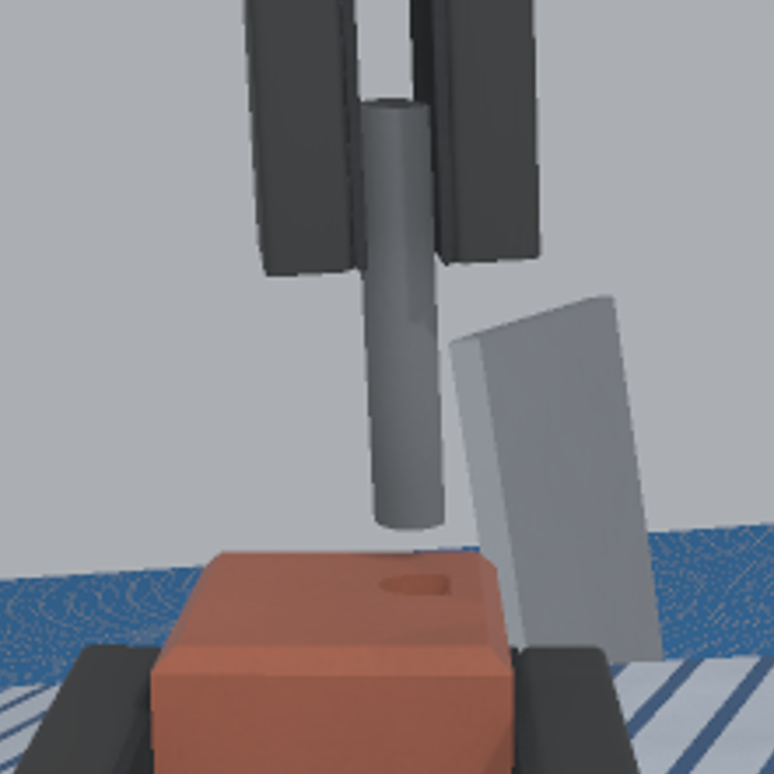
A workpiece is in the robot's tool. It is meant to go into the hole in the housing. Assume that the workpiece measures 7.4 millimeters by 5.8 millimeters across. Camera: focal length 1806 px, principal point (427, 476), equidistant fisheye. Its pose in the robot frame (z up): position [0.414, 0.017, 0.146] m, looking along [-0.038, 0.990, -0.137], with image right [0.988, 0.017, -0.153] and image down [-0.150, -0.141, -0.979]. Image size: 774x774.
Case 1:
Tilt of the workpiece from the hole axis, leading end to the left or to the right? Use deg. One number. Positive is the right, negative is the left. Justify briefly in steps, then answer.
Leading end at (412, 516)
30 mm back along its center line: (398, 209)
If it were straight, that would be at (412, 203)
The difference has a component of 13.1 px to the left
At about 10.81 px/mm, that's 13.1 / 10.81 = 1.2 mm
Its back end leans asin(1.2 / 30) = 2° that way, so its leading end points to the right
=> 2
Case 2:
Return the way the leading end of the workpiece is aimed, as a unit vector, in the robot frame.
[-0.11, 0.20, -0.97]
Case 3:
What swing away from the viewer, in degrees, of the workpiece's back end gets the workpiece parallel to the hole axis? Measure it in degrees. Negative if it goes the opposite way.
9
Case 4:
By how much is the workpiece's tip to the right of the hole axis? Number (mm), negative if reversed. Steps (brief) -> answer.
Leading end at (412, 516), hole at (423, 584)
Gap along the axis ≈ 3.8 mm
Pushed straight in, it lands at (412, 554)
Its miss has a component of 10.7 px to the left
Scale that way ≈ 10.7 px/mm
Offset = 10.7 / 10.7 = 1.0 mm
=> -1.0
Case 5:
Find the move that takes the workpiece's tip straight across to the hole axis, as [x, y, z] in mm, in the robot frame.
[1.2, -11.7, -0.7]
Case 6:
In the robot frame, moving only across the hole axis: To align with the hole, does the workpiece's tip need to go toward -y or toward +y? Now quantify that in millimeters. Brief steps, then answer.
Move to the right ≈ 1.0 mm, along [0.99, 0.02, -0.15]
Move away from the viewer ≈ -11.7 mm, along [-0.01, 1.00, 0.05]
y: 1.0 × 0.02 + -11.7 × 1.0 = -11.7 mm
=> 11.7 mm -y
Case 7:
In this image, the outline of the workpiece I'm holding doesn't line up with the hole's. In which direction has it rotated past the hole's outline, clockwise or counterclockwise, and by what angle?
Counterclockwise, 23°.
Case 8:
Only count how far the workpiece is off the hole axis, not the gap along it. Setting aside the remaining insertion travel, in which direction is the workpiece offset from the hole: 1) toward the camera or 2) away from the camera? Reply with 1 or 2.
2
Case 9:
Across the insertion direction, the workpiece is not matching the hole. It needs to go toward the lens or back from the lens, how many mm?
Toward the lens, 11.7 mm.
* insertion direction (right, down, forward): [0.00, 0.98, 0.19]
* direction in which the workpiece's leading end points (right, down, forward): [0.04, 0.94, 0.34]
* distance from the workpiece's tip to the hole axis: 11.8 mm
